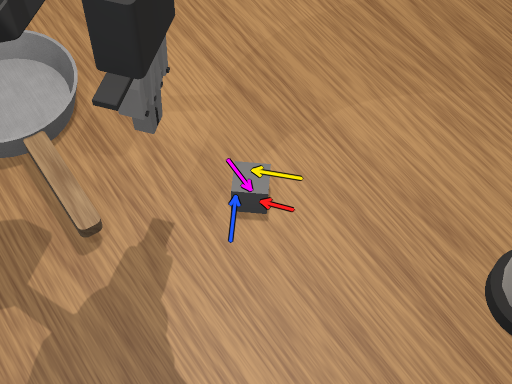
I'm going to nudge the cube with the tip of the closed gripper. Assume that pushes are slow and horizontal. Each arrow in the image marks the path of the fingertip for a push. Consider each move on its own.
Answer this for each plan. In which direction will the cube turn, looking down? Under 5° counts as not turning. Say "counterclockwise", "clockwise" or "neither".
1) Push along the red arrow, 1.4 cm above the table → clockwise
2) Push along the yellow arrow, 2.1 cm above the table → counterclockwise
